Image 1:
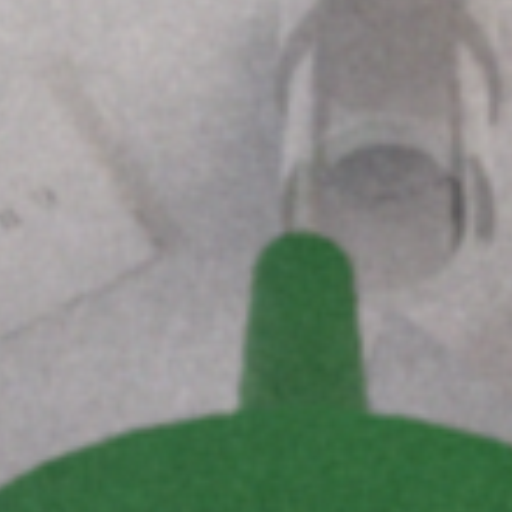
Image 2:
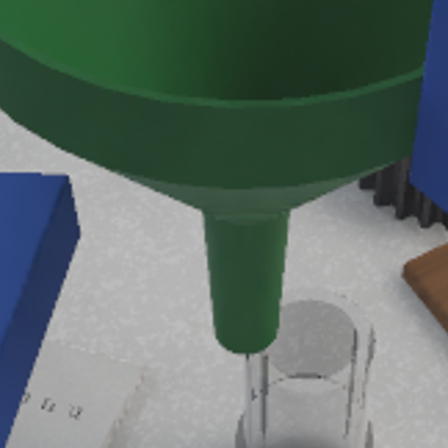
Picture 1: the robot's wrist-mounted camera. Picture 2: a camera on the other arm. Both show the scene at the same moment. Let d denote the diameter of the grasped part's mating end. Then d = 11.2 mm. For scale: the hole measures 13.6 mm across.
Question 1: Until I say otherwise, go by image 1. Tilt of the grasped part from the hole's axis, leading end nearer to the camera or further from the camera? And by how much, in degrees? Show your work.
Leading end at (303, 277)
30 mm back along its center line: (302, 478)
If it were straight, that would be at (289, 470)
The difference has a component of 7.2 px further from the camera
At about 11.12 px/mm, that's 7.2 / 11.12 = 0.6 mm
Its back end leans asin(0.6 / 30) = 1° that way, so its leading end points nearer to the camera
=> Nearer, 1 degree
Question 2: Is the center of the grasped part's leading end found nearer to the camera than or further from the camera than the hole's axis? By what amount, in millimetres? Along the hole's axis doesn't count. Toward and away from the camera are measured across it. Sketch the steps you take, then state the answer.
Image 1: leading end at (303, 277), hole at (387, 217)
Image 2: leading end at (246, 327), hole at (310, 338)
Let g be the gap along the axis, d the offset away from image 1's camera, and s the offset to the right in image 1
s ≈ -7.0 mm
In image 1 it looks 5.1 mm out along the axis: 0.45 g + 0.89 d + 0.04 s = 5.1
In image 2 it looks 1.2 mm out along the axis: 0.58 g - 0.55 d - 0.6 s = 1.2
Solving: g = 0.4 mm, d = 5.9 mm
=> Further, 5.9 mm
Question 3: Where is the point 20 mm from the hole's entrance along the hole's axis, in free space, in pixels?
(386, 337)
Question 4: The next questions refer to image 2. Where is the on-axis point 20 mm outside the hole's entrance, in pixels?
(315, 247)
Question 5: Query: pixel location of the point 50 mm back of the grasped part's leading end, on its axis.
(246, 73)
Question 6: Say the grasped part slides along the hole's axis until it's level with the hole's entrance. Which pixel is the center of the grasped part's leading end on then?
(246, 328)
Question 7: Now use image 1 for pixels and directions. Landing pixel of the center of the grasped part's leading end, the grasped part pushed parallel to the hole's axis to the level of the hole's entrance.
(303, 275)
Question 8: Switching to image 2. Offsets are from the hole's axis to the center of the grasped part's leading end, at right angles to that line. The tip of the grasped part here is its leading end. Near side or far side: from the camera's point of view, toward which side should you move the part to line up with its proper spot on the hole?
Near side
